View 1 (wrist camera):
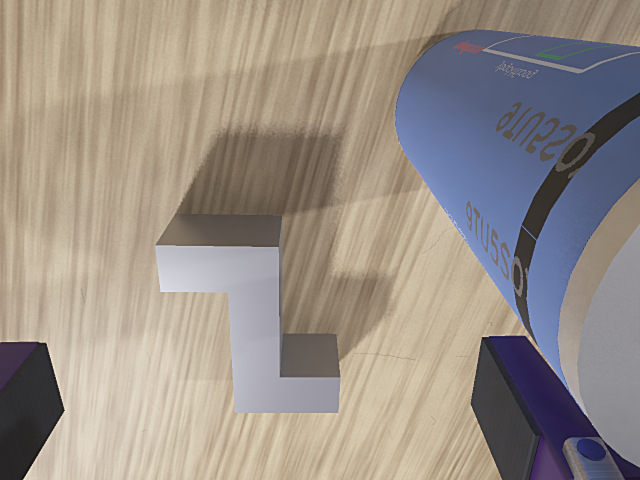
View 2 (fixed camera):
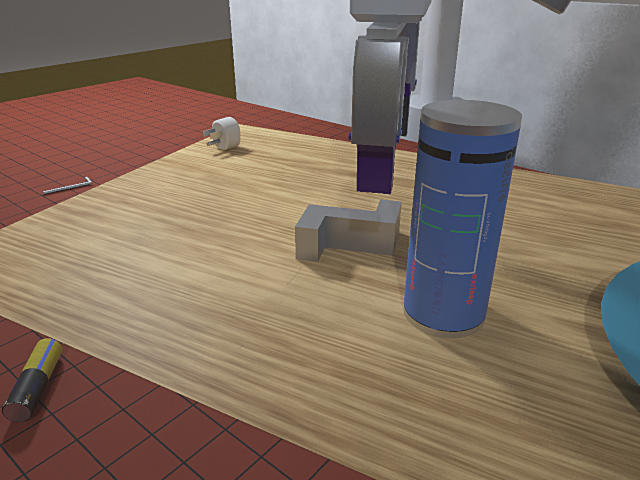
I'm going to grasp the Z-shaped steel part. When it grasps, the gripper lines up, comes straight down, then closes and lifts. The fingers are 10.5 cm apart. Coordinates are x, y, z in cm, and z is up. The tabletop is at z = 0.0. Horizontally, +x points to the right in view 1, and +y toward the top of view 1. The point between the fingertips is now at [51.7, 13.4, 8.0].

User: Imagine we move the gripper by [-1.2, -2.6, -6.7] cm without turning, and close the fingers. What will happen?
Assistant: It's held firmly, and lifts cleanly.

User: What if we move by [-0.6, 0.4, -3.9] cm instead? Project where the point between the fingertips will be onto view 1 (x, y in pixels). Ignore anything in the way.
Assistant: [257, 282]
